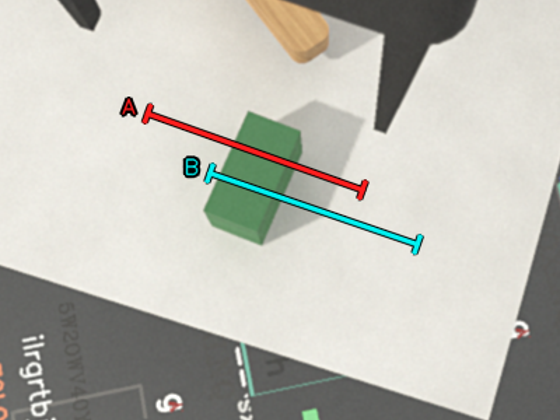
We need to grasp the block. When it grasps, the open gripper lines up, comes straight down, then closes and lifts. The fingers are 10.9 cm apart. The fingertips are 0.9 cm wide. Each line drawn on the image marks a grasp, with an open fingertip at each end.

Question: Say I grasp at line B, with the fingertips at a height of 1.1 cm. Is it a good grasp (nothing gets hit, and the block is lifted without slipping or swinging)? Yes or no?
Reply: Yes
